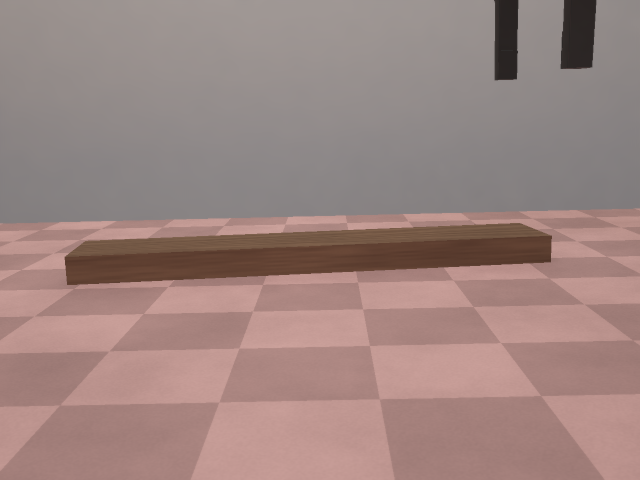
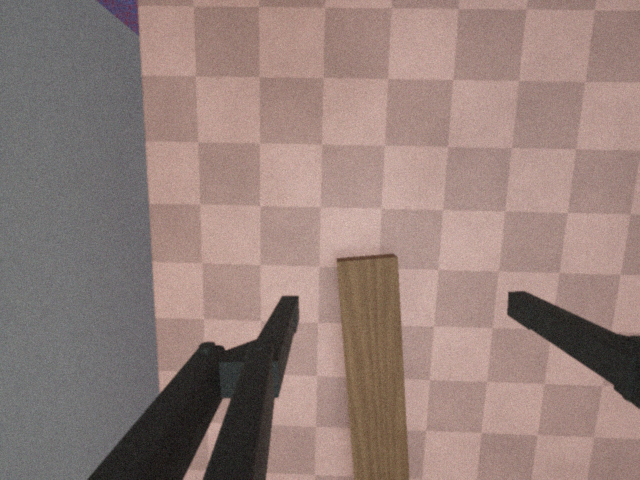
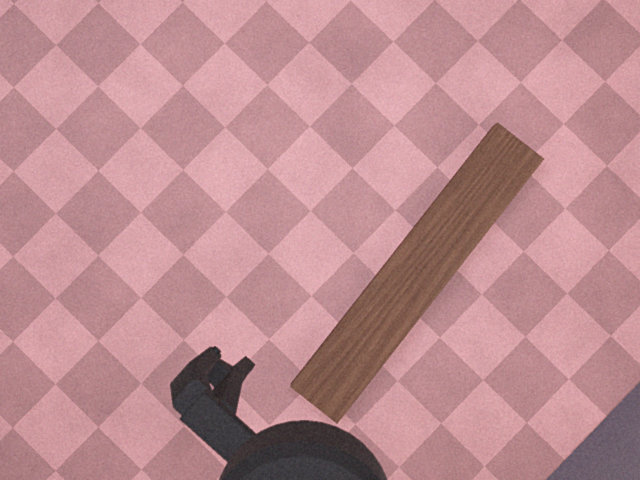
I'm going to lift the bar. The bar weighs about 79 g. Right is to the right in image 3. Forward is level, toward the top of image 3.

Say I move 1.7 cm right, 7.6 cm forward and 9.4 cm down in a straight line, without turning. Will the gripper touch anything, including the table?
Yes
